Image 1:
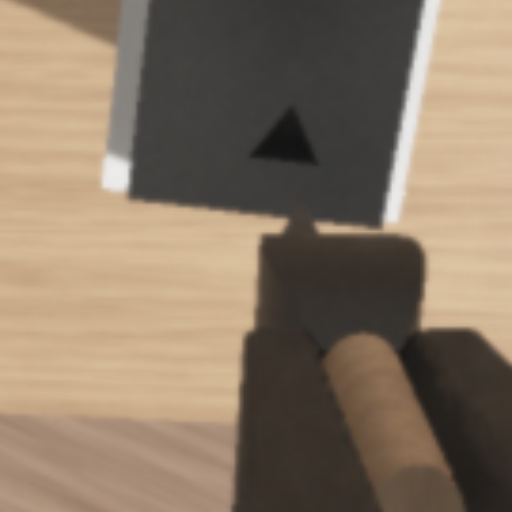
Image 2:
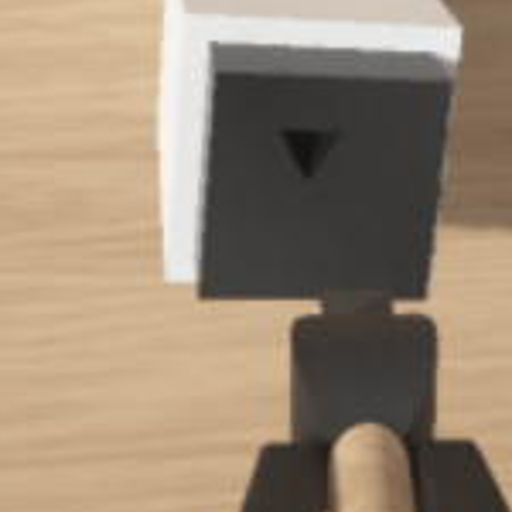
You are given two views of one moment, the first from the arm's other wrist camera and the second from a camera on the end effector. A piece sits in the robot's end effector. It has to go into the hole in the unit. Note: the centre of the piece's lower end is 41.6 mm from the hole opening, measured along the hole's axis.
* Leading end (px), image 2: (355, 308)
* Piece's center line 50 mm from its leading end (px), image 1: (402, 504)
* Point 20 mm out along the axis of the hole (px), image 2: (328, 205)
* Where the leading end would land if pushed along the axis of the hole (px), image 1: (286, 118)
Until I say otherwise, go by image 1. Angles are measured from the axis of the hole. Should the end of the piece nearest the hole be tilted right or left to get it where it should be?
right
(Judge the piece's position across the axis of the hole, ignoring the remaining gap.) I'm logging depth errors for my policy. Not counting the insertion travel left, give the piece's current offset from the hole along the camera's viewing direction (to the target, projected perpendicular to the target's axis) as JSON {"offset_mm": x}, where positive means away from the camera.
{"offset_mm": -3}
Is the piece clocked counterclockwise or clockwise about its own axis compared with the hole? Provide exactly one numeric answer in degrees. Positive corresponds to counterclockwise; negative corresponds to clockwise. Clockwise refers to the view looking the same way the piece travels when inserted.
5
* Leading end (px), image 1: (299, 241)
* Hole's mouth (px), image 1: (286, 142)
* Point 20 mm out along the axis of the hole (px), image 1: (291, 196)
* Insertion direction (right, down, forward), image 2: [-0.19, -0.28, 0.94]
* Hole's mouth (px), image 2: (309, 148)
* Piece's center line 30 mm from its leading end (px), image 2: (367, 460)
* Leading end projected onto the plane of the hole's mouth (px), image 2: (311, 169)
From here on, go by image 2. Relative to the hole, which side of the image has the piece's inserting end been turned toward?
Right
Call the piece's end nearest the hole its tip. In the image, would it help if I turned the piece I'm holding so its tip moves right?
No
